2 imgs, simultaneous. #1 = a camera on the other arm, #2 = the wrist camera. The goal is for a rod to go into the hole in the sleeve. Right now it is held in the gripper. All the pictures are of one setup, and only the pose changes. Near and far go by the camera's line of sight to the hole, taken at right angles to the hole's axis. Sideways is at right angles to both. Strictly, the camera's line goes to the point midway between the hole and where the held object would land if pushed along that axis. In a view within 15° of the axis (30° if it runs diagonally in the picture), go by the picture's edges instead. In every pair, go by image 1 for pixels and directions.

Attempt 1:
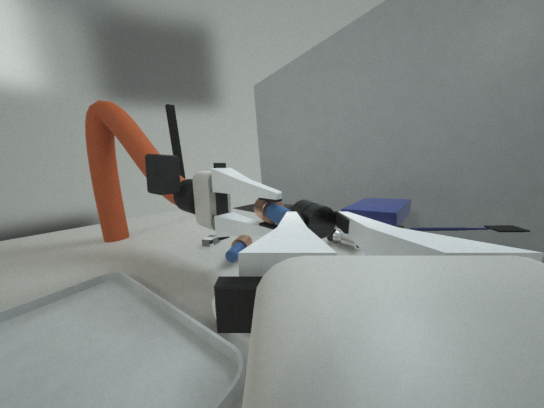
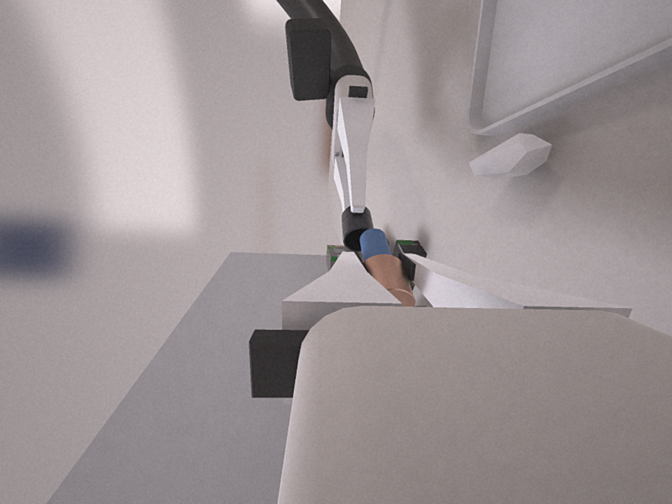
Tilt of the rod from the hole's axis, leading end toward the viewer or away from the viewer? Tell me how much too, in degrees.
away, 4°
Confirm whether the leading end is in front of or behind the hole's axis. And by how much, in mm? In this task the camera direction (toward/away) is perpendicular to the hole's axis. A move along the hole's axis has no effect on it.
in front, 4 mm
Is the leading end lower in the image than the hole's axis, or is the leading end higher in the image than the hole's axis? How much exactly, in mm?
lower, 11 mm
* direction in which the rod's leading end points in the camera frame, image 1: [0.39, 0.20, -0.90]
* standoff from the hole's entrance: 8 mm

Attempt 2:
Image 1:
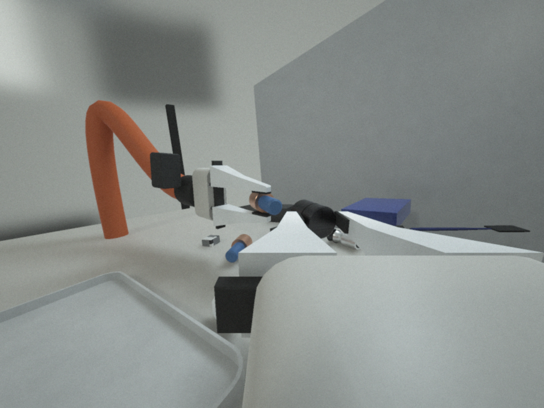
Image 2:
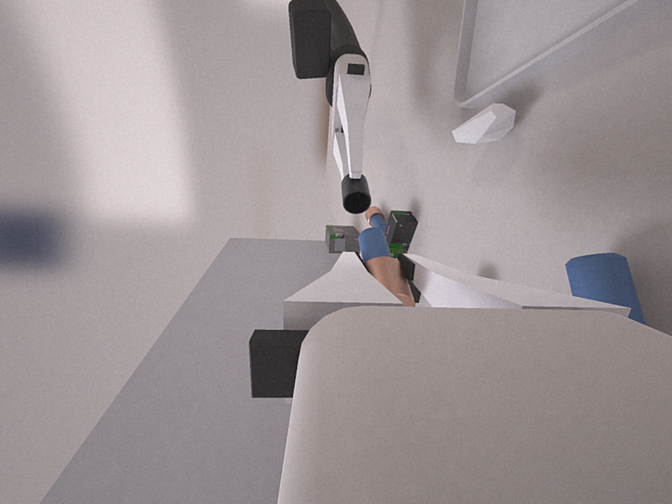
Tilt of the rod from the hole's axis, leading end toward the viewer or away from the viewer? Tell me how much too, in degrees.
away, 2°
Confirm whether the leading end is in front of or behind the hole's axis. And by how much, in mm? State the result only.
in front, 4 mm
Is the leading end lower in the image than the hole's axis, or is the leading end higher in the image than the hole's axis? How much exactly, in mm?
lower, 7 mm
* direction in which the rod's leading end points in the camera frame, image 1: [0.37, 0.18, -0.91]
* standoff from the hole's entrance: 49 mm

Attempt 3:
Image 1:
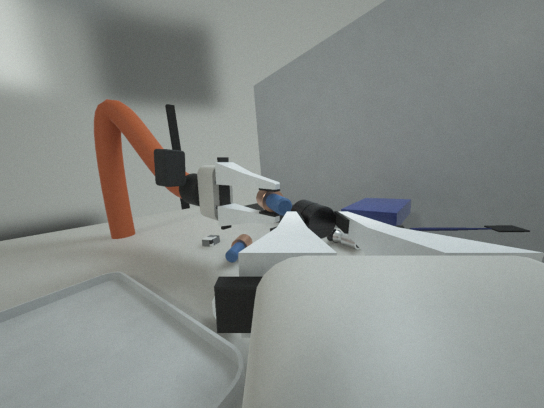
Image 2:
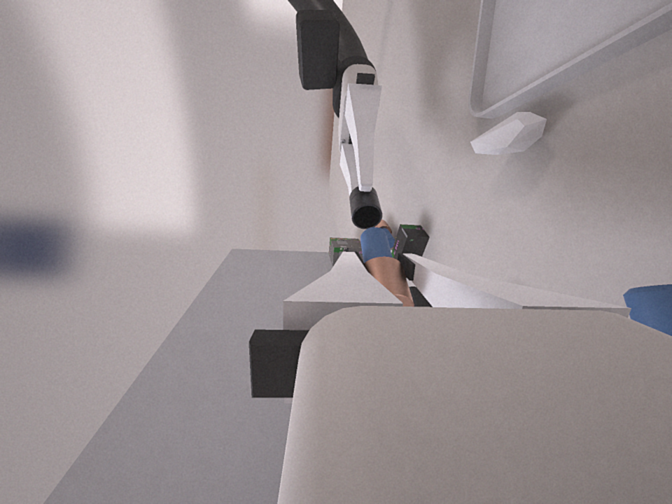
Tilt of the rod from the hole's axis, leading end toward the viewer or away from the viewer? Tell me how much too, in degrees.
0°
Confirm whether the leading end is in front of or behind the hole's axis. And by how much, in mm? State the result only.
in front, 4 mm
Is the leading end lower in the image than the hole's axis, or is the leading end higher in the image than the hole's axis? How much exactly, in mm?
lower, 3 mm
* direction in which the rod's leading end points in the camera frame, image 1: [0.32, 0.20, -0.92]
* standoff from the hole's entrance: 29 mm
